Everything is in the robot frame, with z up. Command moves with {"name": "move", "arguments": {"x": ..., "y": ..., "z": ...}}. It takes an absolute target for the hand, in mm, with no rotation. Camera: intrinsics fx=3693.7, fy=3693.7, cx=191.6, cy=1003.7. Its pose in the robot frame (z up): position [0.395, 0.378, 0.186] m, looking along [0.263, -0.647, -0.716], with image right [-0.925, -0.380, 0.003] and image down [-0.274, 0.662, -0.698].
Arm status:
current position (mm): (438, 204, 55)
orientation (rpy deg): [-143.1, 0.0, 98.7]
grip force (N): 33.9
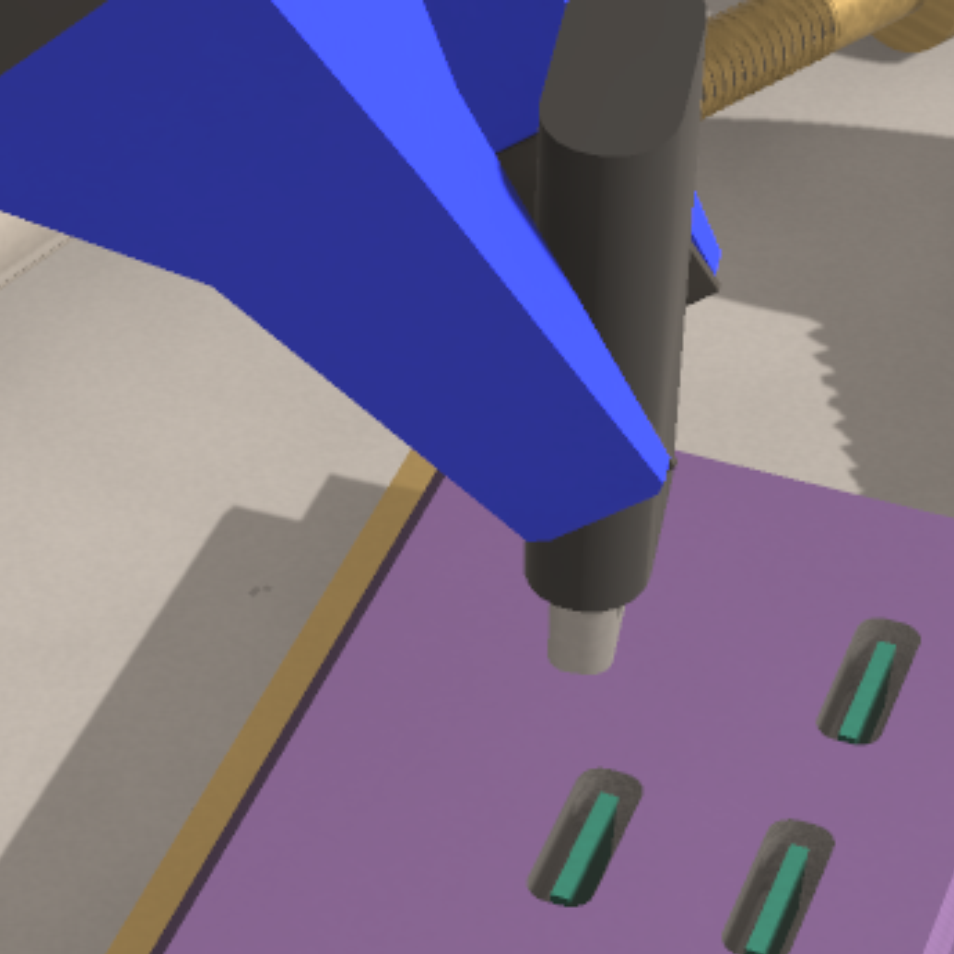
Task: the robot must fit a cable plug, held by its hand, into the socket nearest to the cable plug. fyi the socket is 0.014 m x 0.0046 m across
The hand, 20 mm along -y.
{"name": "move", "arguments": {"x": 438, "y": 184, "z": 55}}
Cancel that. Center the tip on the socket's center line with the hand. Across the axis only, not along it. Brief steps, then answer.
Now at (438, 204, 55)
Move by (-1, 0, 0)
x: 438 - 1 = 437
y: 204 + 0 = 204
z: 55 + 0 = 55
Answer: {"name": "move", "arguments": {"x": 437, "y": 204, "z": 55}}
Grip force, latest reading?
33.9 N
